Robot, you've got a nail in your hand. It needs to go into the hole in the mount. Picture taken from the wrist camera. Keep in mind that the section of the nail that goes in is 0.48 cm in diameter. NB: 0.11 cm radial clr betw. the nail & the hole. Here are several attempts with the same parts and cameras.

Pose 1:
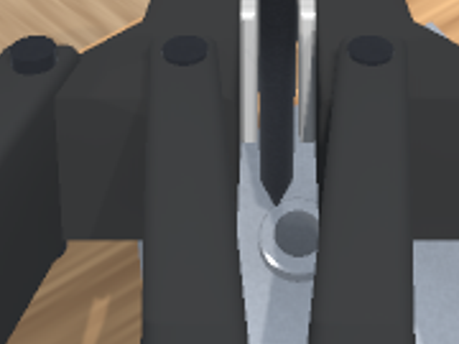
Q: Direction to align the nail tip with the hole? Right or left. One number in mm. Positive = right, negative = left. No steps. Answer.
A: 3.2
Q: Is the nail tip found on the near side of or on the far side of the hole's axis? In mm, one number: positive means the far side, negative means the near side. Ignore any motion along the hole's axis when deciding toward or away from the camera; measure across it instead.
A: 3.0
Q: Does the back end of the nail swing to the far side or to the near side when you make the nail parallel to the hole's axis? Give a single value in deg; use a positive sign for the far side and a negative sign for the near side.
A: 0.0

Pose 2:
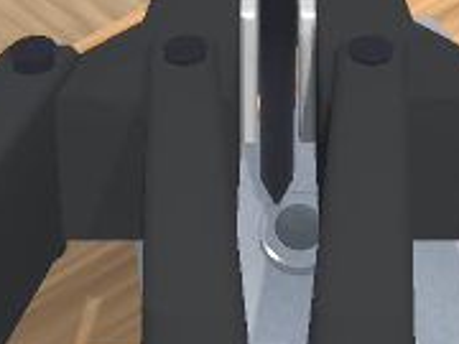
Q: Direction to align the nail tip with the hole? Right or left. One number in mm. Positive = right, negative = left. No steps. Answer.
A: 3.3
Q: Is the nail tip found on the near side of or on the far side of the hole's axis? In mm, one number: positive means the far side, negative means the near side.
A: 3.3
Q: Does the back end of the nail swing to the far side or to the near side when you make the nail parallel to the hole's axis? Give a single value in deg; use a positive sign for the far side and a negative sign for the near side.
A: 0.1

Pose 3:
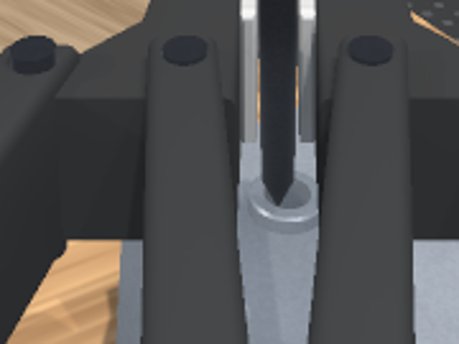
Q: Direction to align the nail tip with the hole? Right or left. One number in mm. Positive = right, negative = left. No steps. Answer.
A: 1.2
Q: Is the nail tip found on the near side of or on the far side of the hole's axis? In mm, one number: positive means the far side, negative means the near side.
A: -3.0
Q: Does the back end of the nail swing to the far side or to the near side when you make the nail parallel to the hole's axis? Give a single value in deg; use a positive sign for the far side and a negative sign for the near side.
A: 20.7

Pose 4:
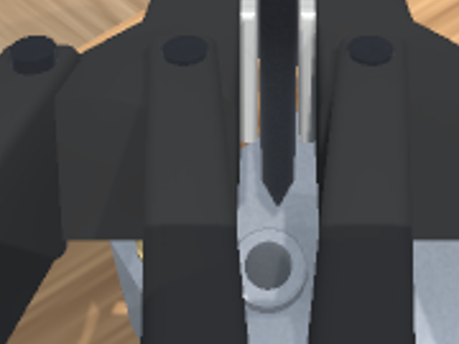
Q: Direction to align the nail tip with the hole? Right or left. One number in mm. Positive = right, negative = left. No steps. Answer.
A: -2.0
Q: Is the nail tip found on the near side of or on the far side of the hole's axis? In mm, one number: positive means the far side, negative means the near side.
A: 3.9
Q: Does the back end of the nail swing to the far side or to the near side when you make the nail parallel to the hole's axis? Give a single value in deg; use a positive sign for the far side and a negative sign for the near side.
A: -4.5

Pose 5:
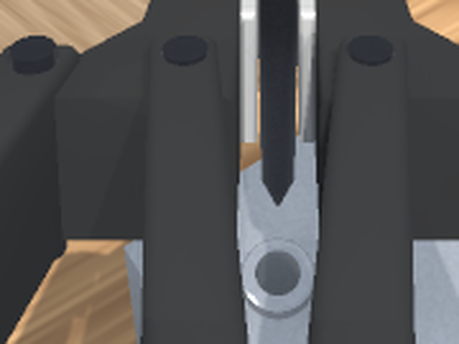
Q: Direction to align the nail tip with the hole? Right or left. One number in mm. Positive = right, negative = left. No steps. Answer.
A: 0.0
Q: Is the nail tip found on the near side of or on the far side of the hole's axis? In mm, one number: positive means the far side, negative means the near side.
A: 0.0
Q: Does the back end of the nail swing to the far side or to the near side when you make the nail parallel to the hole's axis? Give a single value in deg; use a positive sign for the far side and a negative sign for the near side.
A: 0.0

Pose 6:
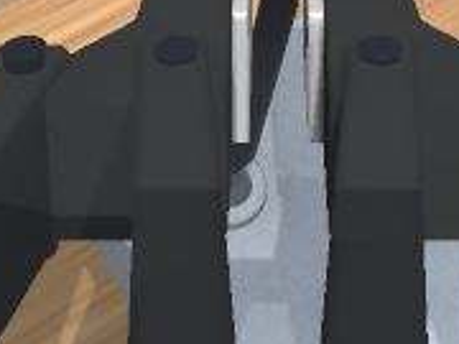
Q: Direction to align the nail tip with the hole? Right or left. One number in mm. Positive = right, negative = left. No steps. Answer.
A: -0.8
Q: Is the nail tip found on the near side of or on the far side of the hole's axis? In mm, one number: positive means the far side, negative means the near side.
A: -1.6
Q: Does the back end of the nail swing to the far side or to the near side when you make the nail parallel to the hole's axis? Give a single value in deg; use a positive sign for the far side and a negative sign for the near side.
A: 1.0

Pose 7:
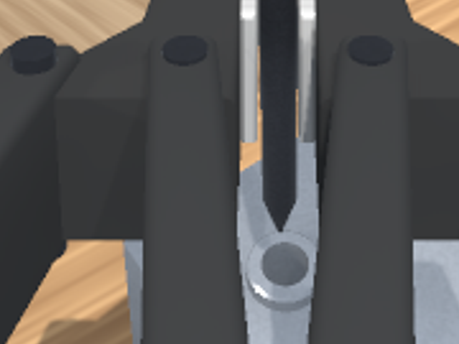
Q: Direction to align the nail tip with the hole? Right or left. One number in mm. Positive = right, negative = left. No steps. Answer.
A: 0.7
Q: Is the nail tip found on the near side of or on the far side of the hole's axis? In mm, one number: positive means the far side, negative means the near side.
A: -1.6
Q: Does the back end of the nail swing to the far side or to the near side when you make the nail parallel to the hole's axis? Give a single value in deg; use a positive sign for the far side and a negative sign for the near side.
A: 0.0

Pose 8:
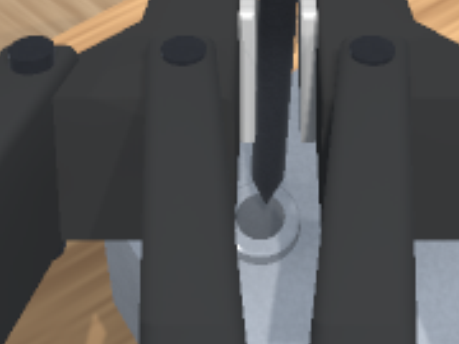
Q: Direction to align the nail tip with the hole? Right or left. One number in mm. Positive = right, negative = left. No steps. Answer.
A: -0.8
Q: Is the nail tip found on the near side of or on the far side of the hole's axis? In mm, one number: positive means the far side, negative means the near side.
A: 2.2
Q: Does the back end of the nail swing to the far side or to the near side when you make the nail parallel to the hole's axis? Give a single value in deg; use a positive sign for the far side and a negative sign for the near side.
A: 0.7
